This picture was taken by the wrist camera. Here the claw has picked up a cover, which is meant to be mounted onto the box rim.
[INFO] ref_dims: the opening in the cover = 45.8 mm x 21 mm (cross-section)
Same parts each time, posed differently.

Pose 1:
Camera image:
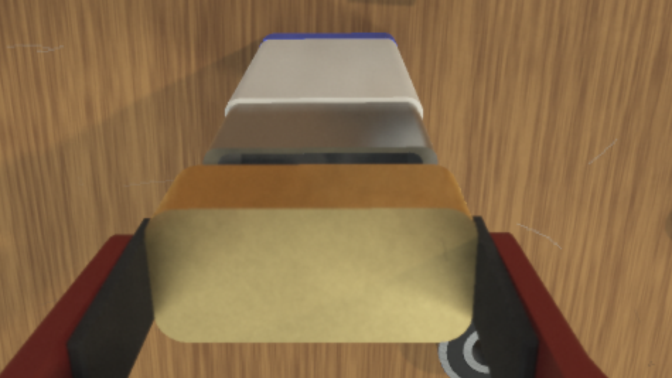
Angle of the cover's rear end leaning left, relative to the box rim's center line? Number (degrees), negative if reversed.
0
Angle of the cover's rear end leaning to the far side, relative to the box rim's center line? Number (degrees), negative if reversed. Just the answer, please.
0
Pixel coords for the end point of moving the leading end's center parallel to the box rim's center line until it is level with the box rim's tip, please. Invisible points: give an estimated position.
(318, 193)
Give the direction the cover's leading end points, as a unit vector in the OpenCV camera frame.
[0.01, -0.28, 0.96]

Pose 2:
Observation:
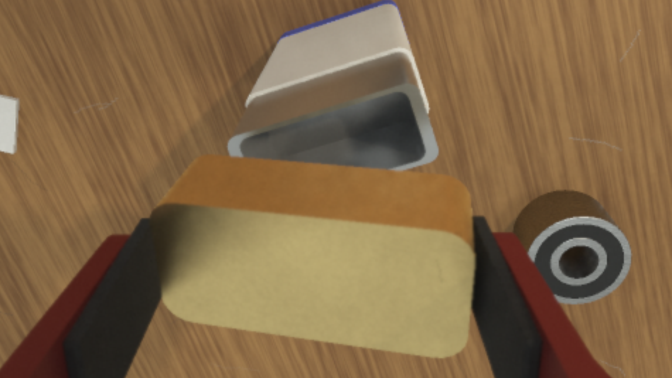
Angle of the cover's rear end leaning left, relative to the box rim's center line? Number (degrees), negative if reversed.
8
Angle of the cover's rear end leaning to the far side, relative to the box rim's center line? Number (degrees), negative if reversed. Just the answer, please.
5
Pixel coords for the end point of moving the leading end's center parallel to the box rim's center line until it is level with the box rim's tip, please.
(332, 150)
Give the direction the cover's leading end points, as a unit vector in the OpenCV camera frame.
[0.19, -0.37, 0.91]

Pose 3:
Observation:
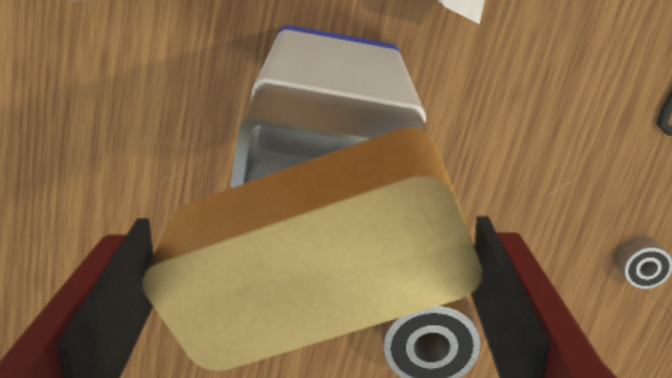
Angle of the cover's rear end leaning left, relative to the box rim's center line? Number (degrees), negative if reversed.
-1
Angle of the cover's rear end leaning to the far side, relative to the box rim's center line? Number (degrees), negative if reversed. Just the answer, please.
6
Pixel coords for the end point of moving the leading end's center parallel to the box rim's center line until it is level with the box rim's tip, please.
(319, 154)
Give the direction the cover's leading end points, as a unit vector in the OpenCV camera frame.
[0.00, -0.38, 0.93]

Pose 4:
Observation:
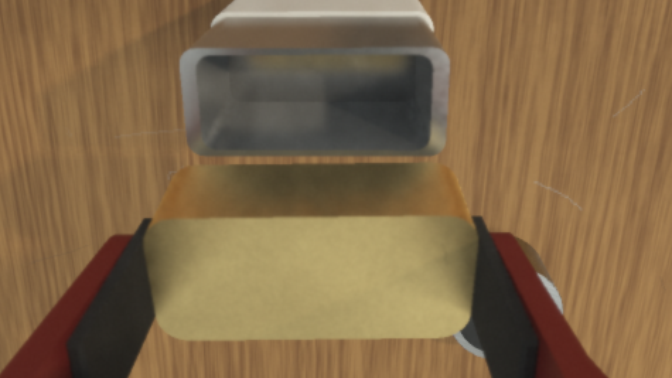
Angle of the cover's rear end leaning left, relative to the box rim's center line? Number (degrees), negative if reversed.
-2
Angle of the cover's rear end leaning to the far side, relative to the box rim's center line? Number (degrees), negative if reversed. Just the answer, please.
5
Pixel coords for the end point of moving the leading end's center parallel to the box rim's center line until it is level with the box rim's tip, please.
(316, 210)
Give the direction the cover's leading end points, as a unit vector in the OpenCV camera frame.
[0.00, -0.38, 0.93]

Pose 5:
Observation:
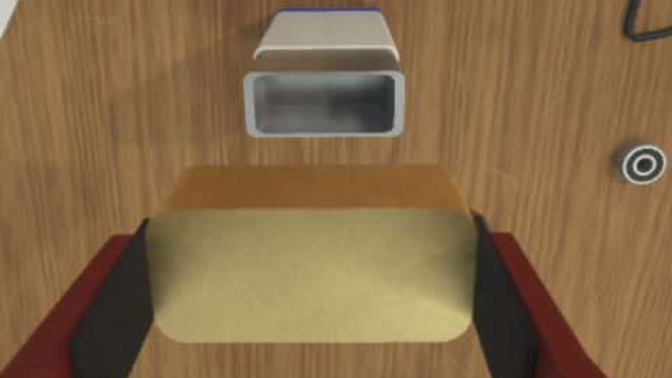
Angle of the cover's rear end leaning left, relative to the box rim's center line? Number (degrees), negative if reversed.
0
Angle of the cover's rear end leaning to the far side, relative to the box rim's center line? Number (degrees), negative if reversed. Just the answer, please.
0
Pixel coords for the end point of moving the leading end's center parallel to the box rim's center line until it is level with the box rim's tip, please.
(324, 104)
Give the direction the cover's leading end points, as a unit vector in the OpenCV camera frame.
[0.01, -0.28, 0.96]

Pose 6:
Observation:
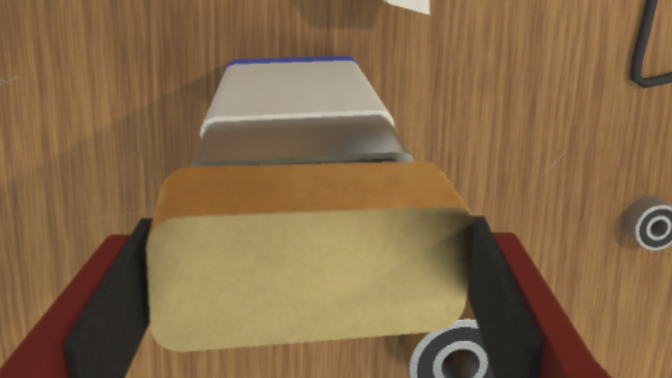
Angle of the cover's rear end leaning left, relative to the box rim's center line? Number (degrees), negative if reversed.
-3
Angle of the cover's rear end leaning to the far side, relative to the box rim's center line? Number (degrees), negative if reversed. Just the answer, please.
7
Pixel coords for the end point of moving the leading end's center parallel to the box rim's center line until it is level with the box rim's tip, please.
(303, 190)
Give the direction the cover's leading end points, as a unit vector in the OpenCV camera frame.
[-0.16, -0.32, 0.93]
